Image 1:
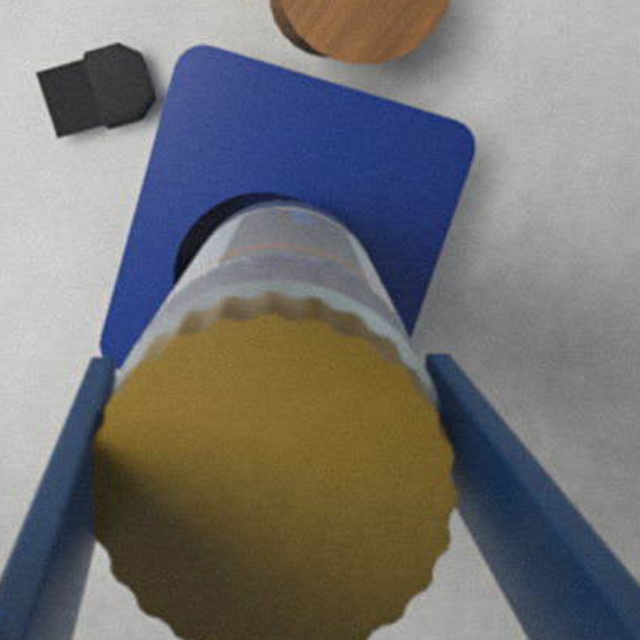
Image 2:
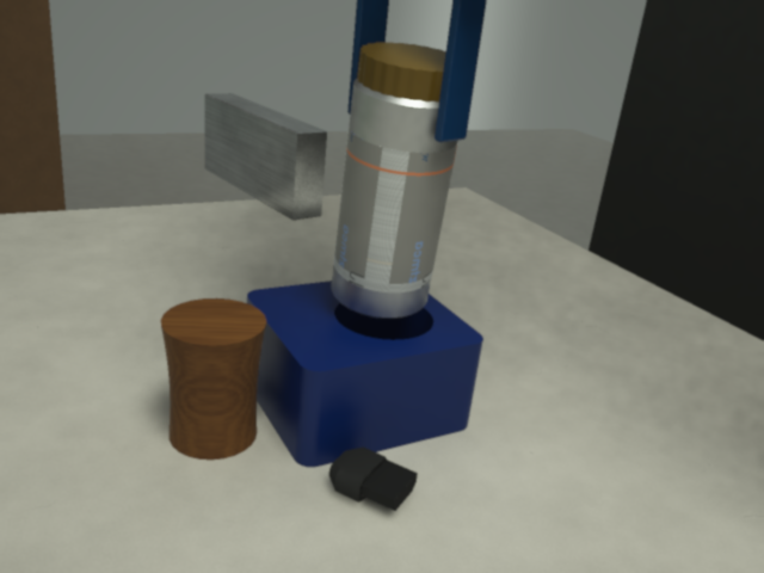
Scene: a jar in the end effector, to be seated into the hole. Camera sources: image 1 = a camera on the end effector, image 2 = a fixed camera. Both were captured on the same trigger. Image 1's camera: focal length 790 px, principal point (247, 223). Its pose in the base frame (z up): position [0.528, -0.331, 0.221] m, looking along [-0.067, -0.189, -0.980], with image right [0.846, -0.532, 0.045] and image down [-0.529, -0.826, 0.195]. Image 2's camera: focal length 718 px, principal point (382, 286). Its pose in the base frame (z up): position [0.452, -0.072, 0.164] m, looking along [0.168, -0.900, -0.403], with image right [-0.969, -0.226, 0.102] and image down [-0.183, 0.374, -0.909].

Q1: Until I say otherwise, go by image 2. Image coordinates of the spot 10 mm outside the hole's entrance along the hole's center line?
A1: (386, 297)
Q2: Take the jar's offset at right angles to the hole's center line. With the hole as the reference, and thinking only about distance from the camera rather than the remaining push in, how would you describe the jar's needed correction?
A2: Closer to the camera
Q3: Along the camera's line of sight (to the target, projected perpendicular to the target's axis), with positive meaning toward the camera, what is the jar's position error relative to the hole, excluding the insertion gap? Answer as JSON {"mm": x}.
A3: {"mm": -3}
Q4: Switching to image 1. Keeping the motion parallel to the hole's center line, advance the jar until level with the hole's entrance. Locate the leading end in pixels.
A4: (279, 278)
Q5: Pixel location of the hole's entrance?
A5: (261, 279)
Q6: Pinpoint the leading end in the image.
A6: (282, 288)
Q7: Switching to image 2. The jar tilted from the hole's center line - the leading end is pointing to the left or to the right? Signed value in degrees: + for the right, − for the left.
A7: -2
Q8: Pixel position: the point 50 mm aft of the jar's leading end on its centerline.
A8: (393, 201)
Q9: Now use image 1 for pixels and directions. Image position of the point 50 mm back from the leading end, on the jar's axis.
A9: (279, 342)
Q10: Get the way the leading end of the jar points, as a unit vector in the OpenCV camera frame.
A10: [0.06, -0.14, 0.99]
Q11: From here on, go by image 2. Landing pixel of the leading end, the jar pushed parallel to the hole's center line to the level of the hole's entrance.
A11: (377, 312)
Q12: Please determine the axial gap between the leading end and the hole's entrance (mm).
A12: 10 mm
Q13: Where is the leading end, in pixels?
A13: (379, 294)
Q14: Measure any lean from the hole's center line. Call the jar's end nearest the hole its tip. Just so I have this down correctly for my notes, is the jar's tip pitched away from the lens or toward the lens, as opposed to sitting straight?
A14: Away
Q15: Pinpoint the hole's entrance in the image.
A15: (384, 315)
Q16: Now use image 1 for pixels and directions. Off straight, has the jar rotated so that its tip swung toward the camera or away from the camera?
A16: Away from the camera
